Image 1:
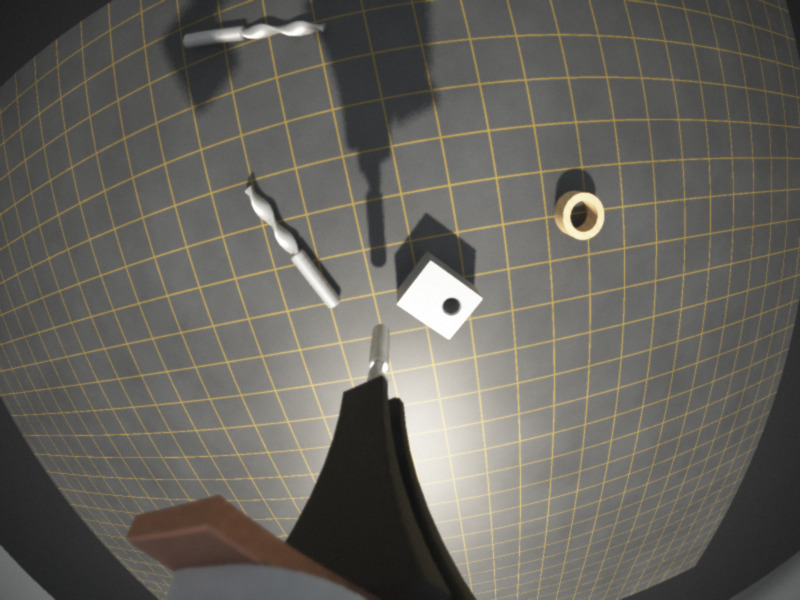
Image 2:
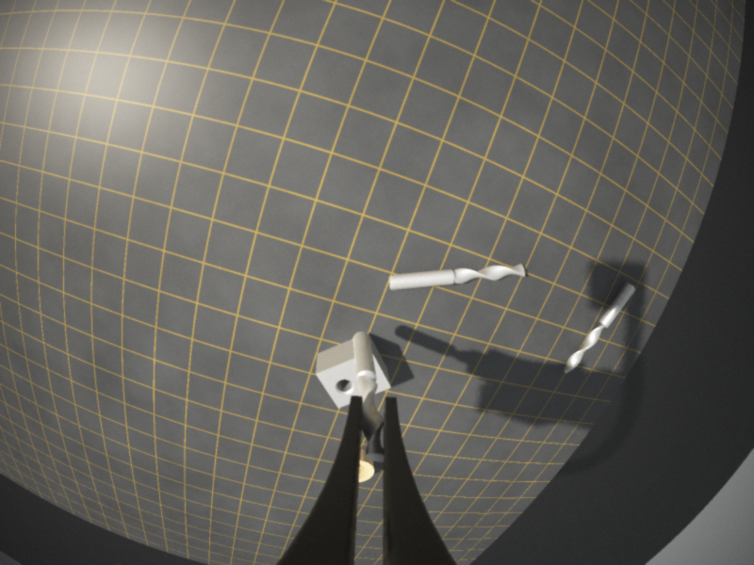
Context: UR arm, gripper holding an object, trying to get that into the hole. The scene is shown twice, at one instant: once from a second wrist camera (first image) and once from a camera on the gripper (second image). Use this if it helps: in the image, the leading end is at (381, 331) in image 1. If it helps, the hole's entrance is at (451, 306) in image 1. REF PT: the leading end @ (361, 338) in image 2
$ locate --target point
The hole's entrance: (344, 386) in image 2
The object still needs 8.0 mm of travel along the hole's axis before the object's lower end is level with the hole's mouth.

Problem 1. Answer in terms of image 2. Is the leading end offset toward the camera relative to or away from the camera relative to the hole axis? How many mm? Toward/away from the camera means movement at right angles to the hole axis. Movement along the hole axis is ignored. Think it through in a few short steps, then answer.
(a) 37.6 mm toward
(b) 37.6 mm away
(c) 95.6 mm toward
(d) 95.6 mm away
Image 2: leading end at (361, 338), hole at (344, 386)
Image 1: leading end at (381, 331), hole at (451, 306)
Let g be the gap along the axis, d the offset away from image 2's camera, and s the offset to the right in image 2
s ≈ 11.3 mm
In image 2 it looks -25.3 mm out along the axis: 0.6 g + 0.8 d - 0.03 s = -25.3
In image 1 it looks -38.8 mm across the axis (right is positive): 0.98 d - 0.17 s = -38.8
Solving: g = 8.6 mm, d = -37.6 mm
Final answer: a
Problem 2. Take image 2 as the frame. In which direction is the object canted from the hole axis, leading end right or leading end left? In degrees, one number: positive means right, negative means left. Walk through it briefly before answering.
Leading end at (361, 338)
50 mm back along its center line: (369, 397)
If it were straight, that would be at (369, 397)
The difference has a component of 0.0 px left
At about 2.44 px/mm, that's 0.0 / 2.44 = 0.0 mm
Its back end leans asin(0.0 / 50) = 0° that way
Final answer: 0
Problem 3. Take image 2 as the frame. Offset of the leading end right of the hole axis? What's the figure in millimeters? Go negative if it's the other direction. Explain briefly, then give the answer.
Leading end at (361, 338), hole at (344, 386)
Gap along the axis ≈ 8.0 mm
Pushed straight in, it lands at (360, 330)
Its miss has a component of 19.9 px right
Scale that way ≈ 1.76 px/mm
Offset = 19.9 / 1.76 = 11.3 mm
Final answer: 11.3
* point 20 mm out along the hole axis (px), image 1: (457, 321)
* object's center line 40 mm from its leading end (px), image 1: (378, 370)
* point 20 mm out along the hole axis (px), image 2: (345, 408)
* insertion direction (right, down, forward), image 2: [-0.10, -0.37, 0.92]
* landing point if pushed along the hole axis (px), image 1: (381, 324)
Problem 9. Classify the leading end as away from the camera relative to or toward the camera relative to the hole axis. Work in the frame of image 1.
away
